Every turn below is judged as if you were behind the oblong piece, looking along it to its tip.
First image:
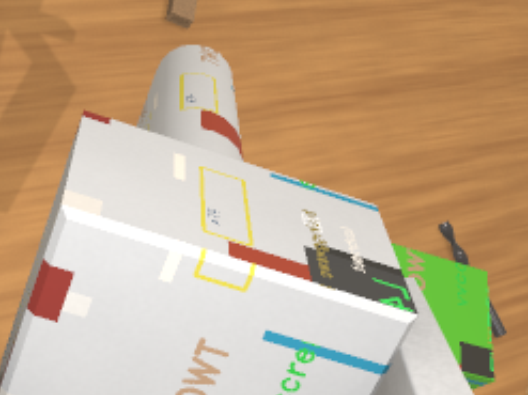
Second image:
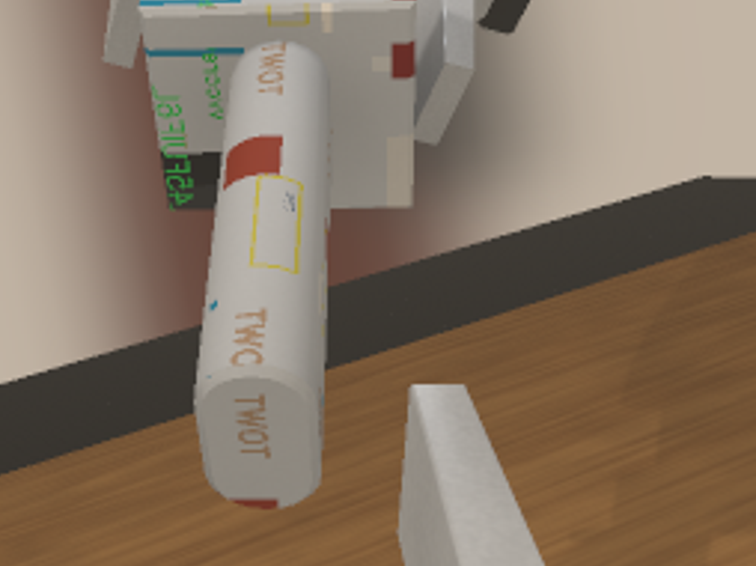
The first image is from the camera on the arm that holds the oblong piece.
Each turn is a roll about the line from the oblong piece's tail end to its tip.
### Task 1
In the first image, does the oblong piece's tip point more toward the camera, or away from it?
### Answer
away

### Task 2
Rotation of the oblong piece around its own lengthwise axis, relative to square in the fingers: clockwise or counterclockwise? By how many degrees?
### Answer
clockwise, 19°

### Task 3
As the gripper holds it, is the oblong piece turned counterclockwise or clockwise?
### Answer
clockwise
